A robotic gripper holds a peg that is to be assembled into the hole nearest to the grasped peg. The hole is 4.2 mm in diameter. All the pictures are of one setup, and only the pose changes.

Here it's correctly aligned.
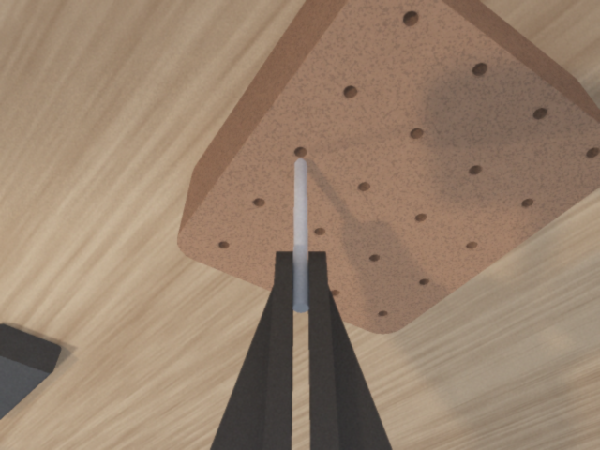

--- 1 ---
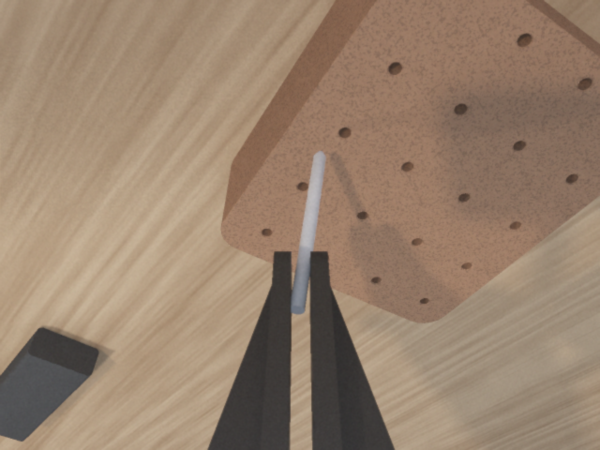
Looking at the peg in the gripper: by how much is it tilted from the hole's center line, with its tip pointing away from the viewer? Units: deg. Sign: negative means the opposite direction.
-5
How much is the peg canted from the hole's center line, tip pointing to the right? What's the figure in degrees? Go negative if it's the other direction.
8
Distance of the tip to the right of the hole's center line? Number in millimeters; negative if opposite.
-8.7
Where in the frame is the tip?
(320, 152)

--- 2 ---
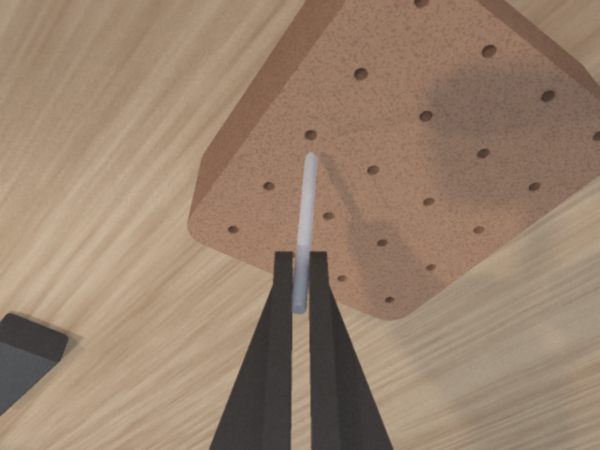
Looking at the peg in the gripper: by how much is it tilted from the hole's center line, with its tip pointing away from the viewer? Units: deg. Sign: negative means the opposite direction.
-3
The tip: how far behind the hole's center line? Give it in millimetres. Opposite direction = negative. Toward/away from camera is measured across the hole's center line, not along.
0.1
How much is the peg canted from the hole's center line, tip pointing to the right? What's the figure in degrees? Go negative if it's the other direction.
4
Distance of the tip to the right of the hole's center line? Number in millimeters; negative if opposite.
0.1
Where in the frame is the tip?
(311, 153)

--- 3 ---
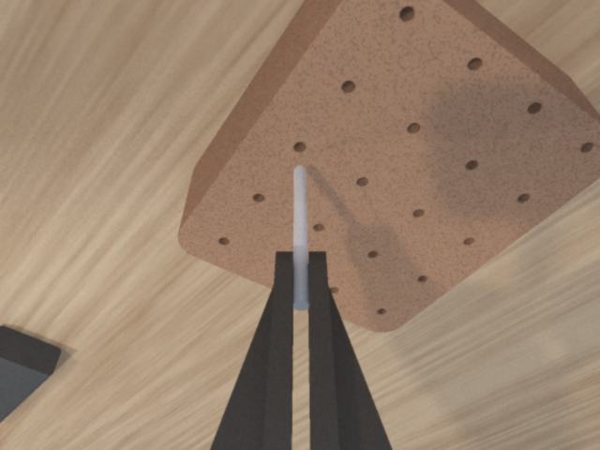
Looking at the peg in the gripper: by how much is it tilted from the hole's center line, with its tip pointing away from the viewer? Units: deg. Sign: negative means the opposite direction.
2
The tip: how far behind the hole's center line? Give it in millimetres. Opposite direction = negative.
2.4
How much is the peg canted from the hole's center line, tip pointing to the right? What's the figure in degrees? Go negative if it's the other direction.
0
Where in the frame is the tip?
(299, 167)

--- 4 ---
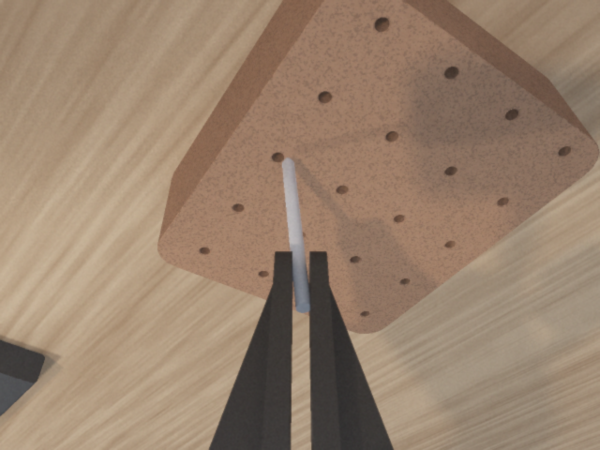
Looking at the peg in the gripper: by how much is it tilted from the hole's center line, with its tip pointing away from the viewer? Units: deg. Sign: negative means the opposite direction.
0
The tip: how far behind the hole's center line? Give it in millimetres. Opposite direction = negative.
-2.3
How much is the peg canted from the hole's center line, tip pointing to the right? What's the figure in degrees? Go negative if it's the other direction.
-3
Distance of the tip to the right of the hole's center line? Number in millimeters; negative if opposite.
3.3
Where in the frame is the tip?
(287, 159)

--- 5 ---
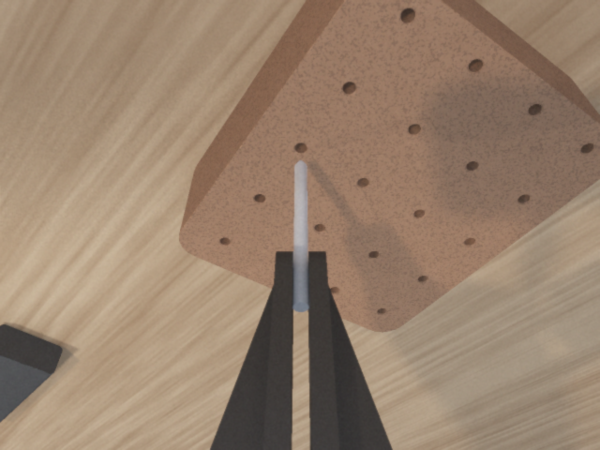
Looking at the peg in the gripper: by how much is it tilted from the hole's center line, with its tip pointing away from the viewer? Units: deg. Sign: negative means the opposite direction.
0
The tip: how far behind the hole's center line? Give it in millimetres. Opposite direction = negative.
0.0
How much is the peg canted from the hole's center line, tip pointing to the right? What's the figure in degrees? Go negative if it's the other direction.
0
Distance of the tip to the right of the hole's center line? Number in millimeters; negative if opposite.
0.0
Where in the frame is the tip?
(300, 162)
